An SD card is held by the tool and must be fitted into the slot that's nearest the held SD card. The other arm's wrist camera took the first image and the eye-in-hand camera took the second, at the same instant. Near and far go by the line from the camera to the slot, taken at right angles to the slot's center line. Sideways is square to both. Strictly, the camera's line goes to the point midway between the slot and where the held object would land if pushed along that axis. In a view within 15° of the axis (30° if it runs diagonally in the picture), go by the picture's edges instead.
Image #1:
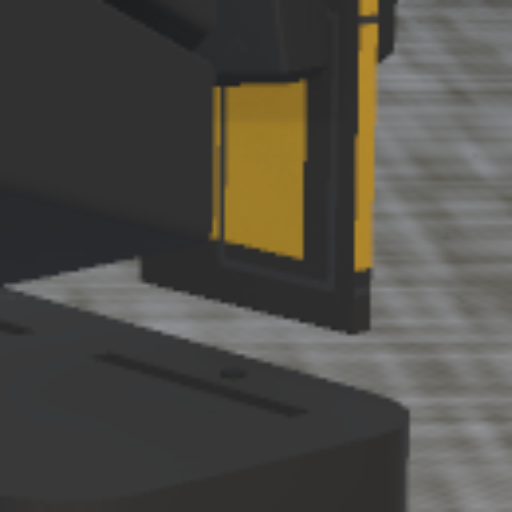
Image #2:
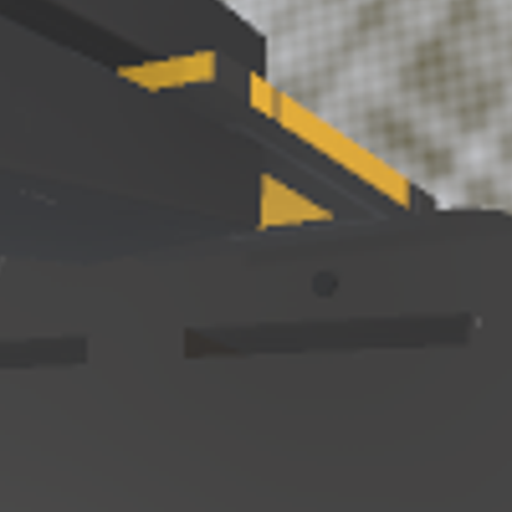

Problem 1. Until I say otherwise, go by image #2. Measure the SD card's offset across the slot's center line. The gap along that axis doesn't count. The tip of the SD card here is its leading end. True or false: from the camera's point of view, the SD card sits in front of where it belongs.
False
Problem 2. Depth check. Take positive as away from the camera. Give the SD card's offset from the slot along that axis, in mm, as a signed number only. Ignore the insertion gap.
+3.6
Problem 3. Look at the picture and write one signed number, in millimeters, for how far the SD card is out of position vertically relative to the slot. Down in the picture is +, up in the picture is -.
-5.7 mm
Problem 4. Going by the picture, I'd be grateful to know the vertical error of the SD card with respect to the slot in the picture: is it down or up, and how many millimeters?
Up, 5.7 mm
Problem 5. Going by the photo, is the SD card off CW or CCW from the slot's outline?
It's off 3° CCW.
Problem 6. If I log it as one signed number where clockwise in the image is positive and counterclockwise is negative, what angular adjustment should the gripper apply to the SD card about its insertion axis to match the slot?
3°
